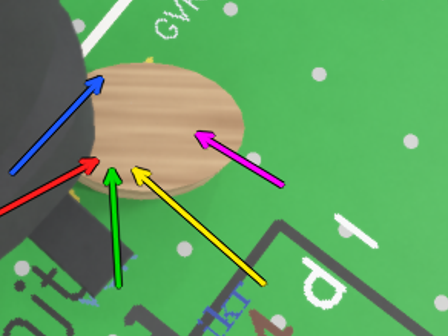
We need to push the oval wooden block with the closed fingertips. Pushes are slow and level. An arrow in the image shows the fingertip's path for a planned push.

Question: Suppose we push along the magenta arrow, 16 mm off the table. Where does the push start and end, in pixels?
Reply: From (281, 184) to (198, 134)

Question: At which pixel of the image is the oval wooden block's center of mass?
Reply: (143, 134)

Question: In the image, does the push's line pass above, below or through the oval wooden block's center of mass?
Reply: Above it

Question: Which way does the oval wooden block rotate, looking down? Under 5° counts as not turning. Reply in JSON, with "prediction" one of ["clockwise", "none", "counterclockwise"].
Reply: {"prediction": "counterclockwise"}
